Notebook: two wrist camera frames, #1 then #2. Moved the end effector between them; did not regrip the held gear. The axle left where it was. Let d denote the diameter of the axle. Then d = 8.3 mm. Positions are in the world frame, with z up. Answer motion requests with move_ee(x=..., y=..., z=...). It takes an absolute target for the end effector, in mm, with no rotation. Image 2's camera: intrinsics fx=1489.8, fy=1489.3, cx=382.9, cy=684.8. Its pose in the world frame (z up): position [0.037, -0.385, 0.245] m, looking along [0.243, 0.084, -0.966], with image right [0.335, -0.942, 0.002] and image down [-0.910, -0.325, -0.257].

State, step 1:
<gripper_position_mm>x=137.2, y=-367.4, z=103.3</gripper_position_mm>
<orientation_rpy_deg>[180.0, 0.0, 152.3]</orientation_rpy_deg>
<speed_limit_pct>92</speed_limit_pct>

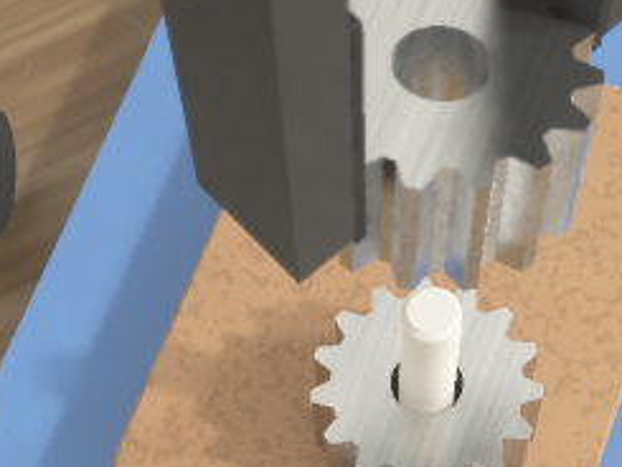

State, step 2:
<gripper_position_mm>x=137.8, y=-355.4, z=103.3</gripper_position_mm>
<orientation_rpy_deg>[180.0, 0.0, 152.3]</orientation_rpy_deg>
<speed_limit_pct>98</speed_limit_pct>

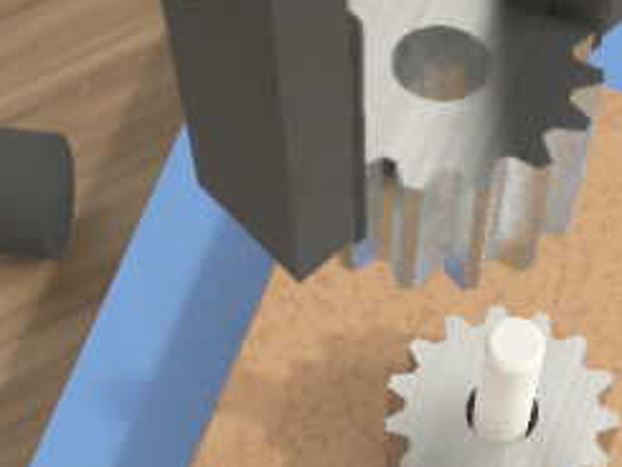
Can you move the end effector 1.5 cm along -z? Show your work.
Now at x=137.8, y=-355.4, z=103.3
Move by x=0.0, y=0.0, z=-15.0
x: 137.8 + 0.0 = 137.8
y: -355.4 + 0.0 = -355.4
z: 103.3 - 15.0 = 88.3
So: move_ee(x=137.8, y=-355.4, z=88.3)
